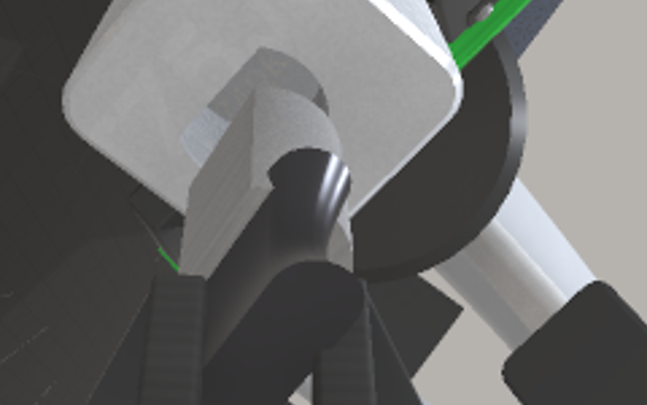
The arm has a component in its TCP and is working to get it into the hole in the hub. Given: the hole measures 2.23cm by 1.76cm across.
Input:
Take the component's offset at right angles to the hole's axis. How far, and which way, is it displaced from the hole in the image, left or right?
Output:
1.5 mm right
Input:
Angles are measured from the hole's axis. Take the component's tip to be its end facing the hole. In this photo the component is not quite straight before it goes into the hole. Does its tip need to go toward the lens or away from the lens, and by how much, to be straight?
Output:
Away from the lens, 5°
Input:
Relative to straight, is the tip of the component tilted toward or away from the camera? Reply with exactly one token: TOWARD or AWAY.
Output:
TOWARD
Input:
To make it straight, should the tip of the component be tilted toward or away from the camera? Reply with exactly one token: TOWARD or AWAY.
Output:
AWAY
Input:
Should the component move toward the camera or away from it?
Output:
toward
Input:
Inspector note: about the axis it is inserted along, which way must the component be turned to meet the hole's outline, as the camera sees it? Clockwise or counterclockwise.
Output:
clockwise
